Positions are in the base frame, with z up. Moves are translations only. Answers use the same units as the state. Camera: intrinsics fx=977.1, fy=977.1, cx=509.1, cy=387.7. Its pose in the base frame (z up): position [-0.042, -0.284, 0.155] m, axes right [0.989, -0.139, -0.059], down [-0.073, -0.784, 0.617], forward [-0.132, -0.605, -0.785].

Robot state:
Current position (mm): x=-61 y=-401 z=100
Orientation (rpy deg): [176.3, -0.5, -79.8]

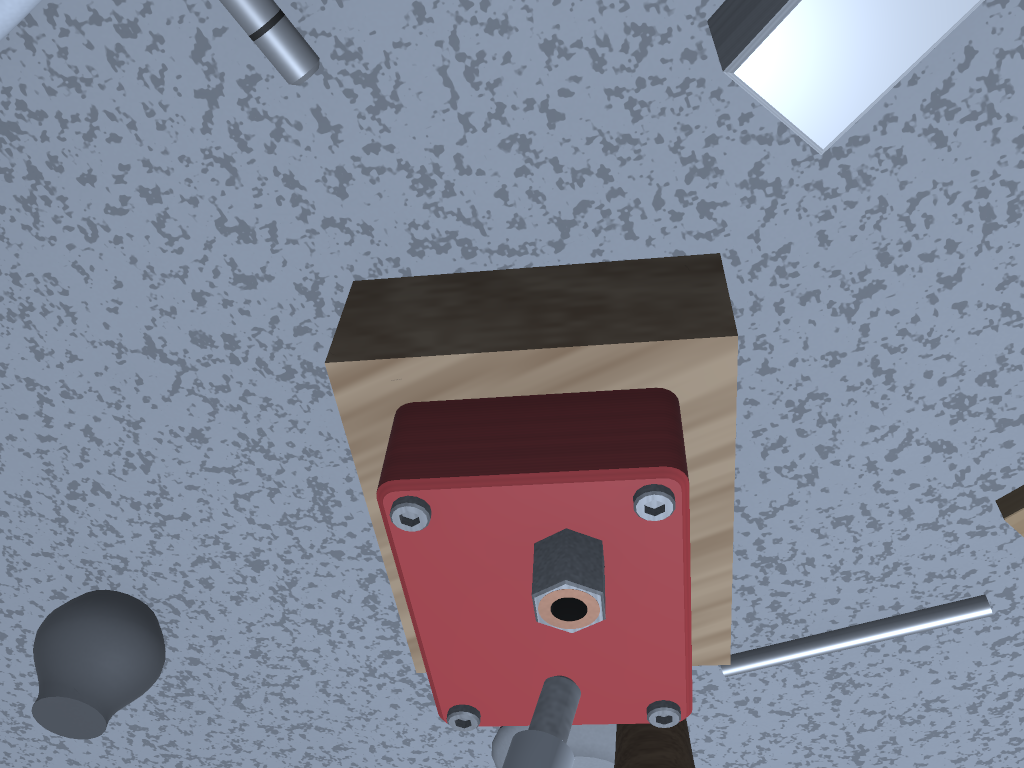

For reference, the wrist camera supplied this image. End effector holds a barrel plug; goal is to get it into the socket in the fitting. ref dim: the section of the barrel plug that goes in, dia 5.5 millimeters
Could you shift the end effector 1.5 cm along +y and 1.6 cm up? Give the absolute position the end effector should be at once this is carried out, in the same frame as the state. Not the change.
x=-61 y=-386 z=116
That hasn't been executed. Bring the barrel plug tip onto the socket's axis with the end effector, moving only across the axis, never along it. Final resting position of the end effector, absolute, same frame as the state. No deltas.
x=-60 y=-401 z=100
